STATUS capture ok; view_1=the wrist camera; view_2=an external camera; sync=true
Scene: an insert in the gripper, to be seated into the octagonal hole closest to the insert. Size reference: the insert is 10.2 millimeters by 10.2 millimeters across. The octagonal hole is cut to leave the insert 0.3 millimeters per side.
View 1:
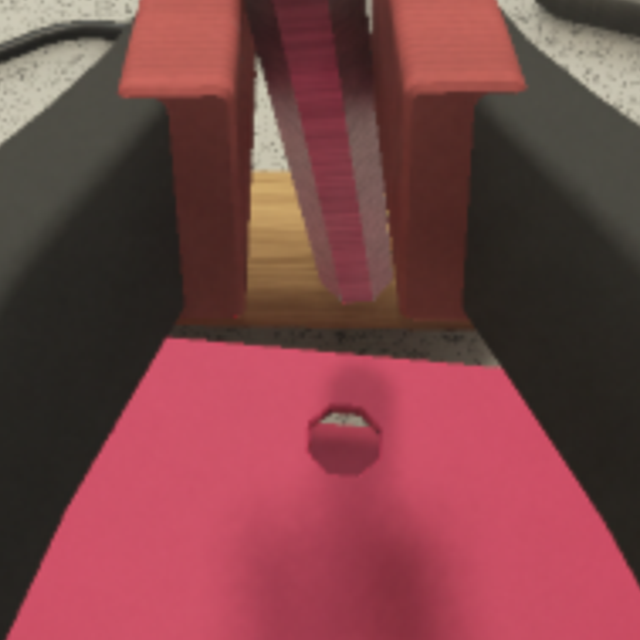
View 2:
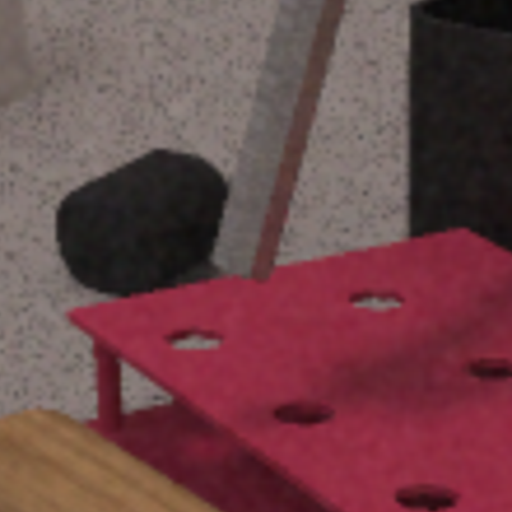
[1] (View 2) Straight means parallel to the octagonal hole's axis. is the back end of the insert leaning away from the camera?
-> yes

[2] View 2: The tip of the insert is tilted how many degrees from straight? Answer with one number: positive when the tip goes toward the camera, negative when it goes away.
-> +6°

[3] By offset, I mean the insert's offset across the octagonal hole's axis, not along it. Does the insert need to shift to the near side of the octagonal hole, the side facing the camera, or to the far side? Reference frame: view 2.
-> far

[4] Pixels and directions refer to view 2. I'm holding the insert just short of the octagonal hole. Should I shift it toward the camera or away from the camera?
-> I should shift it away from the camera.

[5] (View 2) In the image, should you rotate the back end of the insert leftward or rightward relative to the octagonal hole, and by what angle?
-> Leftward, 17°
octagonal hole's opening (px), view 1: (344, 440)
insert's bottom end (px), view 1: (355, 267)
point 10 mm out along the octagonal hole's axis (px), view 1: (345, 407)
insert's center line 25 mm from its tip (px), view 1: (344, 206)
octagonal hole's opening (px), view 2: (304, 412)
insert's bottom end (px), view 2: (240, 270)
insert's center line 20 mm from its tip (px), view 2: (271, 156)
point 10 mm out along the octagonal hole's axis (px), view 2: (303, 359)
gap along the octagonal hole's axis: 28 mm
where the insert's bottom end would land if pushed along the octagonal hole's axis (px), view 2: (246, 424)
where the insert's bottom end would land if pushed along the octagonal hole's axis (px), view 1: (352, 370)
